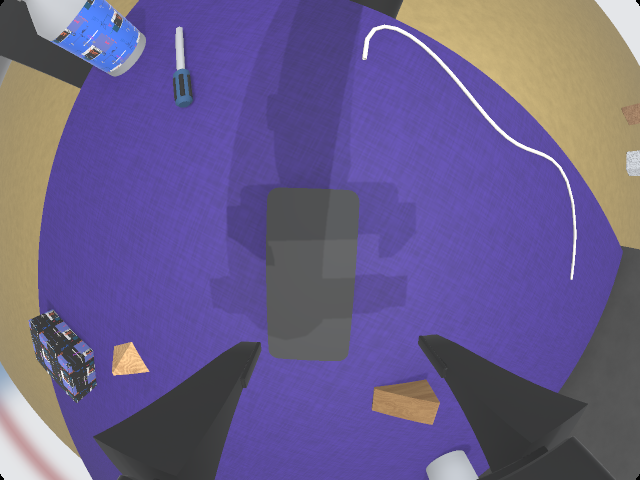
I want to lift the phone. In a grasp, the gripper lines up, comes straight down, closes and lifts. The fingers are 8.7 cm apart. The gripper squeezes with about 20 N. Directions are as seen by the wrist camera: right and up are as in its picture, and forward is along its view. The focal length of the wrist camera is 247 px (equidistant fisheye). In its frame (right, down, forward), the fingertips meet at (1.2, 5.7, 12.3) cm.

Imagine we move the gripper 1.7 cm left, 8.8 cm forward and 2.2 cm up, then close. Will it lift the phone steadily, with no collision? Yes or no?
Yes
